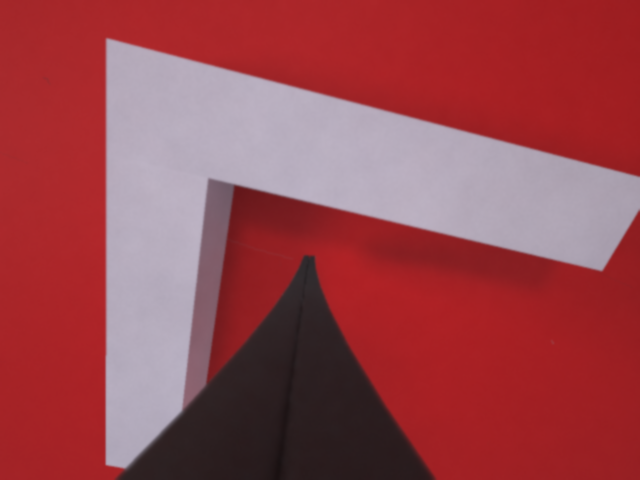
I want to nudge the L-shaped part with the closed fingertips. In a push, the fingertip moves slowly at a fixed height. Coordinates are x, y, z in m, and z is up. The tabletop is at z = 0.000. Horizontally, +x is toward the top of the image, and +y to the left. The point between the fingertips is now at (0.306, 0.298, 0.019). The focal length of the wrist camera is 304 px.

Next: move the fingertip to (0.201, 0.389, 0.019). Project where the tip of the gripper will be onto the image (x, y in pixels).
(128, 459)

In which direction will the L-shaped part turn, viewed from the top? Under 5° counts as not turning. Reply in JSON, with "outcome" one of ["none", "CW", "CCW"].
{"outcome": "CW"}

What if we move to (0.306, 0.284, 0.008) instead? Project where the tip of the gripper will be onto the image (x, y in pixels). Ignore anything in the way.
(345, 257)

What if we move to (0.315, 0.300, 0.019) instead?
(303, 246)

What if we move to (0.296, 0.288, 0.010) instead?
(334, 280)
